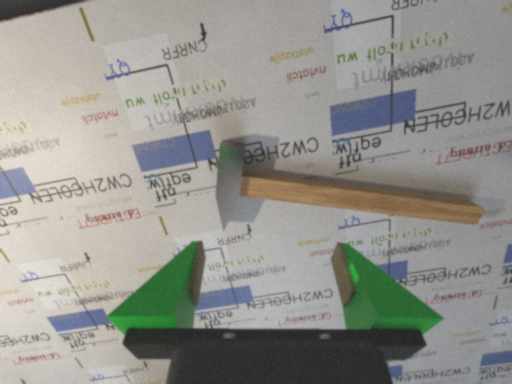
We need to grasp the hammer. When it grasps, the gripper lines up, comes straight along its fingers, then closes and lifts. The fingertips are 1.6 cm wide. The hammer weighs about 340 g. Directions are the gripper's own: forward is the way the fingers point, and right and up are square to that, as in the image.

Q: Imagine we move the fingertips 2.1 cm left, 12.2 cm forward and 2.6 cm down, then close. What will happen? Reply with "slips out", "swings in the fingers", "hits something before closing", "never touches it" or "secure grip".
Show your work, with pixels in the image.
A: Open fingertips: (204, 157) and (276, 158)
Their height above the table: 1.0 cm
Way in: clear.
The fingers overlap it by 1.7 cm from their tips.
Width at the pads: 2.5 cm
Once gripped, the pads press on it head-on.
Weight: about 340 g
Center of mass: (251, 182)
The pads can hold that.
Answer: secure grip

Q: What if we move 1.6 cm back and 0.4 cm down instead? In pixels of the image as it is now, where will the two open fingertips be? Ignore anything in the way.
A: (200, 279) and (338, 281)

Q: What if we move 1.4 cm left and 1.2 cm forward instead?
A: (182, 230) and (303, 232)

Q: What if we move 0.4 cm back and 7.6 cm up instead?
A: (175, 119) and (390, 123)

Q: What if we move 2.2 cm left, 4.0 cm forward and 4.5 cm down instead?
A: (190, 239) and (280, 240)

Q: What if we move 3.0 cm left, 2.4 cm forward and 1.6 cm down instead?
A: (166, 232) and (273, 233)

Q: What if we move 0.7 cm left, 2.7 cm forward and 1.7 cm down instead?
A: (202, 230) and (307, 231)

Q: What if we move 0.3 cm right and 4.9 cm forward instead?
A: (219, 188) and (321, 189)

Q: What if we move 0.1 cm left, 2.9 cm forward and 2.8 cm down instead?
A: (214, 237) and (313, 238)
